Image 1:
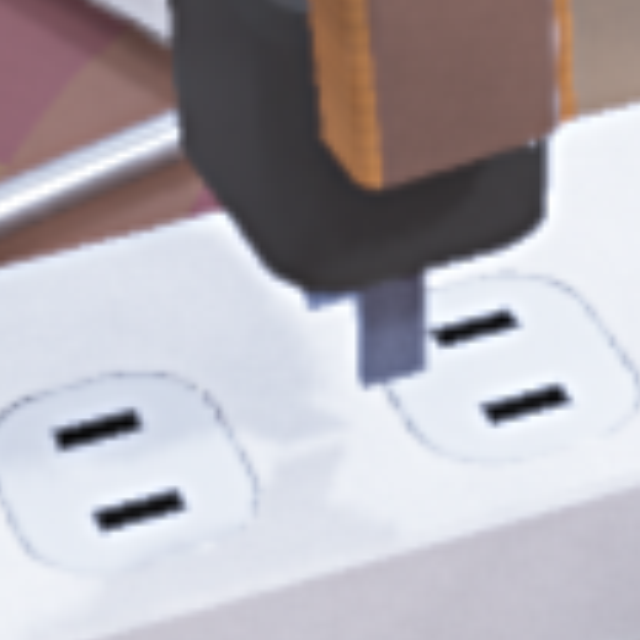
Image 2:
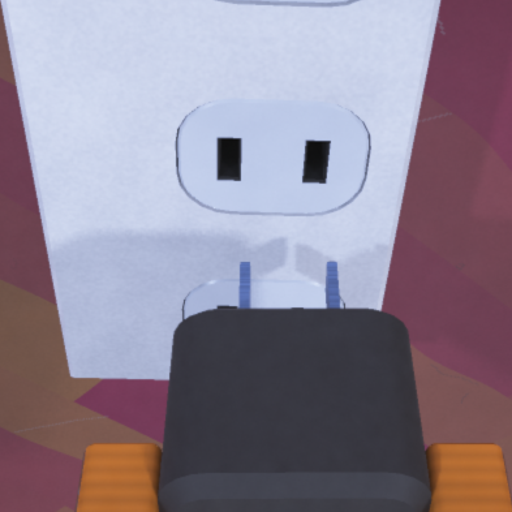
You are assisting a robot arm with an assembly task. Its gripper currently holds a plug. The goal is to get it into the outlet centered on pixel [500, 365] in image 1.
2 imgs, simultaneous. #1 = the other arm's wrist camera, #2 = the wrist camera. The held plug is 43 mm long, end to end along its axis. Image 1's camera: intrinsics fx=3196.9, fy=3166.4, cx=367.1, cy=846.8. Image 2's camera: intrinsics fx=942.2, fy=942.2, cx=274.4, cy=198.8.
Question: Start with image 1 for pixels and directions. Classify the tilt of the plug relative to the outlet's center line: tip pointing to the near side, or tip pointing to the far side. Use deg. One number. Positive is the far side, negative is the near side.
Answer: 0
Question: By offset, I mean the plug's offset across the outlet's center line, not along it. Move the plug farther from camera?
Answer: Yes
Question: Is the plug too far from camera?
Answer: No
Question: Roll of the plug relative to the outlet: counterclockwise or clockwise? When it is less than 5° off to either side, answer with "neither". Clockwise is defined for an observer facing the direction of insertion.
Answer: neither
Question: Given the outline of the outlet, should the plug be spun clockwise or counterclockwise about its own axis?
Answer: clockwise
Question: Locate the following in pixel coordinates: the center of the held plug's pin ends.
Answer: [365, 339]
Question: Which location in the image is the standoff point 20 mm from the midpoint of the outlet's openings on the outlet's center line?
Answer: [495, 188]
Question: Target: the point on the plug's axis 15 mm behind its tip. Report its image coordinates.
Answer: [361, 200]
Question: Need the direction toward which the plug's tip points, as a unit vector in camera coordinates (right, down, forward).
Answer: [0.02, 0.70, 0.72]
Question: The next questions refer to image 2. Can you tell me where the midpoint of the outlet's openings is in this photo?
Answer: [272, 160]
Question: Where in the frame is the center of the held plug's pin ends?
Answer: [288, 274]
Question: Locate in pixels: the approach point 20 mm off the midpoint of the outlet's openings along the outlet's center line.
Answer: [272, 263]
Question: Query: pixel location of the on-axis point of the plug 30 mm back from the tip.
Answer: [292, 450]
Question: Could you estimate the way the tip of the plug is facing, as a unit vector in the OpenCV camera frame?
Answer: [-0.01, -0.68, 0.74]
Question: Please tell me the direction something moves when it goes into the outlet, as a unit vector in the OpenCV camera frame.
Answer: [0.00, -0.70, 0.72]
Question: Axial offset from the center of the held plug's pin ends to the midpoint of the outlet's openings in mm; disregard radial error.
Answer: 10 mm
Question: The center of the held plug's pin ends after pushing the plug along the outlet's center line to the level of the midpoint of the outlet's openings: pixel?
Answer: [287, 228]
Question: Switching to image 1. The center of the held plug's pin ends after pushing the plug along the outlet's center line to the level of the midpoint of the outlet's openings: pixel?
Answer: [370, 421]
